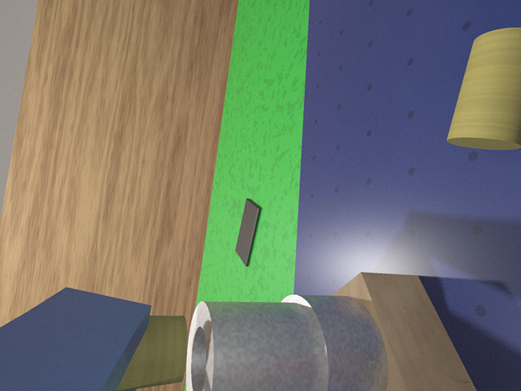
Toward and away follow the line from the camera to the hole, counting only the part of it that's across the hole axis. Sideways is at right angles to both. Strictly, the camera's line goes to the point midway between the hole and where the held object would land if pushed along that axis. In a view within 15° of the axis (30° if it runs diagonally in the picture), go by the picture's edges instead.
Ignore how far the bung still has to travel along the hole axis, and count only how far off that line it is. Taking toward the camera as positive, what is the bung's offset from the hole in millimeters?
2.6 mm
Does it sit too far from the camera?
No.
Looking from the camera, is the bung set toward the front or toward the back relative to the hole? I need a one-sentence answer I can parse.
It is set toward the front.
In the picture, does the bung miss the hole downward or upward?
It misses upward in the picture.
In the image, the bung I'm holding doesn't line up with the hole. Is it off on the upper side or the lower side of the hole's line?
upper
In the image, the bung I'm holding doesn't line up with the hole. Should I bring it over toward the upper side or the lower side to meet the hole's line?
lower
